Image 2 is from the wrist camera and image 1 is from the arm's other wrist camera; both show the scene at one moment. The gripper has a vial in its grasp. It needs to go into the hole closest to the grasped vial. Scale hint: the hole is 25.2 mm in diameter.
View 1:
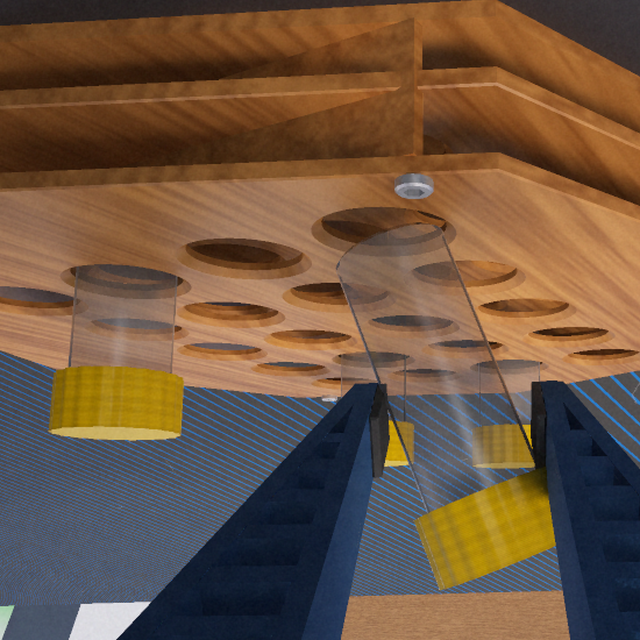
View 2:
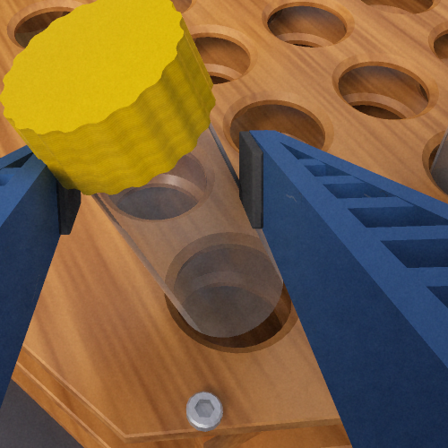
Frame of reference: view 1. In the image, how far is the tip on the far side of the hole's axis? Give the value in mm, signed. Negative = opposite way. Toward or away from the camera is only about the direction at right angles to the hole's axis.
-2.2
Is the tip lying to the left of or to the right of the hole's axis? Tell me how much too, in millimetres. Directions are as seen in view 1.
0.8 mm right
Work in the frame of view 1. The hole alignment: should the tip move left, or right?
Left
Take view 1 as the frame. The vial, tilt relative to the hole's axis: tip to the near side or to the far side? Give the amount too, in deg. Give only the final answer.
2.6° to the far side
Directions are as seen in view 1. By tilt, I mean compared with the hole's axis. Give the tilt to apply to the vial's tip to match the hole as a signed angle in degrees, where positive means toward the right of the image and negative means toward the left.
+20.7°
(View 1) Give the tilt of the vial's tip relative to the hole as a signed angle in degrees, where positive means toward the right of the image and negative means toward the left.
-20.7°
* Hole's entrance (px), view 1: (384, 233)
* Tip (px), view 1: (388, 248)
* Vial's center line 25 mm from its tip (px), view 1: (433, 362)
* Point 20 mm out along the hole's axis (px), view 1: (383, 330)
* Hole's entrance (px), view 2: (233, 288)
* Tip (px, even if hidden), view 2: (230, 287)
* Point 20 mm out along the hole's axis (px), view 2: (239, 231)
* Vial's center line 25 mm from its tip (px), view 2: (188, 218)
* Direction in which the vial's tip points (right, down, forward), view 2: [0.37, 0.65, 0.66]
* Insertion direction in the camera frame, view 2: [0.02, 0.71, 0.70]
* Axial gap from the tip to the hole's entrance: 3.8 mm
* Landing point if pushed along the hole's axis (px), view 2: (229, 297)
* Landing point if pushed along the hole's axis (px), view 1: (388, 230)
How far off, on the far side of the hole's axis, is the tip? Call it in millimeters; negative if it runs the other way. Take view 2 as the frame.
-2.3
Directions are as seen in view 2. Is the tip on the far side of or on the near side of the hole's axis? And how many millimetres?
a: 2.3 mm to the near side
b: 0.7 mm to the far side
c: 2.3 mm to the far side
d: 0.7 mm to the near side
a
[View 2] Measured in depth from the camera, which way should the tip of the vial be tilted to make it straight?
Toward the camera
